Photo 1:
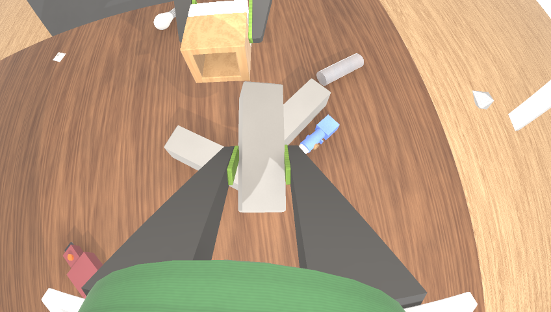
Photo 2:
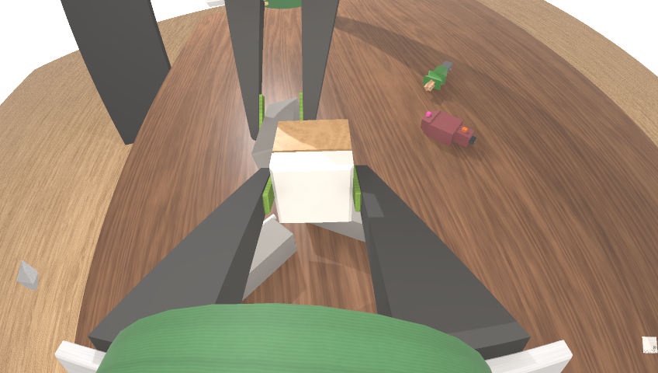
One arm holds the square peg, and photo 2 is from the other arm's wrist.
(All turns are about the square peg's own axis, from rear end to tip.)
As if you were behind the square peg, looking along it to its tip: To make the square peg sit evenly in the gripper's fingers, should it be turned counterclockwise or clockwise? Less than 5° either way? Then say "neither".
counterclockwise
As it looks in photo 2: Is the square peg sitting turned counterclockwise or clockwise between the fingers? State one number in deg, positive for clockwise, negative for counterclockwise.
-13
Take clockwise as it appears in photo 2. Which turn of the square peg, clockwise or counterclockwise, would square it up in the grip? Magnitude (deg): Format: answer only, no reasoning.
13° clockwise
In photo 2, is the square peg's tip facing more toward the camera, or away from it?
toward
